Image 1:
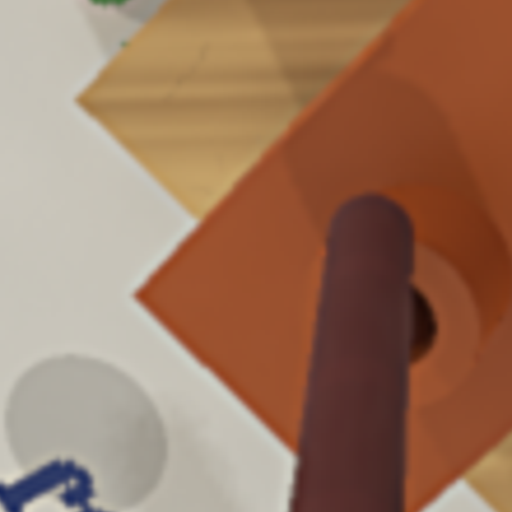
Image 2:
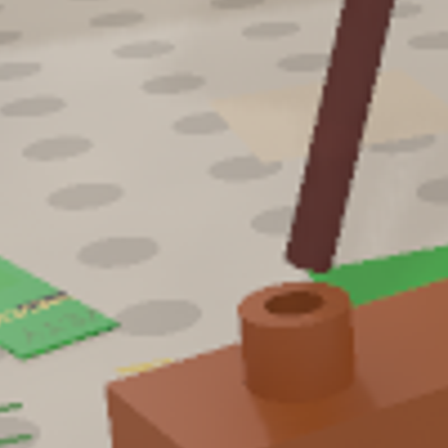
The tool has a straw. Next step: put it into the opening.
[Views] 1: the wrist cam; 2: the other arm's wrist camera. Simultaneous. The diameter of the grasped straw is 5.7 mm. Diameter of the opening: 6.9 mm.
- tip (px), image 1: (371, 235)
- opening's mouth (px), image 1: (387, 321)
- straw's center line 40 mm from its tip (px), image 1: (352, 448)
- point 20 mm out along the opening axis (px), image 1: (293, 455)
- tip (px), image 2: (308, 262)
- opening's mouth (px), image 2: (294, 303)
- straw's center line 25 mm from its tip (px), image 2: (355, 59)
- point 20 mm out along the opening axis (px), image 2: (279, 136)
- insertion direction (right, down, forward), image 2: [0.08, 0.96, 0.27]
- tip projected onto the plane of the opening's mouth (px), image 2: (309, 279)
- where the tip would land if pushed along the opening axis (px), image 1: (380, 223)
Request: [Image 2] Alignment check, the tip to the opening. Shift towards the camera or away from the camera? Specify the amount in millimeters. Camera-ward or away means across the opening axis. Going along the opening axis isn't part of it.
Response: towards, 7 mm
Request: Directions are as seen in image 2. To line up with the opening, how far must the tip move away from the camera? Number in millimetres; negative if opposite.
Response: -7
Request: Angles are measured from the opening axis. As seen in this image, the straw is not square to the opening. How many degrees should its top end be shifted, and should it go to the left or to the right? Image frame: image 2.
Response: 17 degrees, to the left
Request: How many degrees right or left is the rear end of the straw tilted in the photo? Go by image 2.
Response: 17° right.
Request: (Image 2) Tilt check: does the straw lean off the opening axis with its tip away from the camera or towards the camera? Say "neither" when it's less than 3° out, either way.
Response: neither
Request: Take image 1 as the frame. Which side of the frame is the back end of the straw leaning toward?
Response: Right
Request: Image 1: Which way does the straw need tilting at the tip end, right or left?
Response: Right
